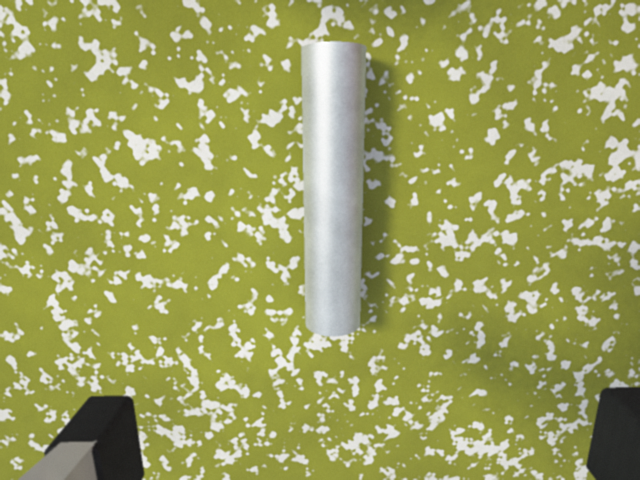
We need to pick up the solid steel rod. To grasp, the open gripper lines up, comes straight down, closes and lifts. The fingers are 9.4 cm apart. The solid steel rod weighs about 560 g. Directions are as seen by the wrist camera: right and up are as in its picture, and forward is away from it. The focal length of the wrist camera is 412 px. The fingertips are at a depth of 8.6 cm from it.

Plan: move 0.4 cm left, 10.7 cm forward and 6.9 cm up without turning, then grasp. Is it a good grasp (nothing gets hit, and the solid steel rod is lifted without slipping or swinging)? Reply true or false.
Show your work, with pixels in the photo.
Open fingertips: (231, 180) and (432, 177)
Their height above the table: 0.7 cm
Way in: clear.
The fingers overlap it by 2.0 cm from their tips.
Width at the pads: 2.6 cm
Once gripped, the pads press on it head-on.
Weight: about 560 g
Center of mass: (333, 197), 0.8 cm horizontally from the middle of where it's gripped
The pads can hold that.
Answer: true
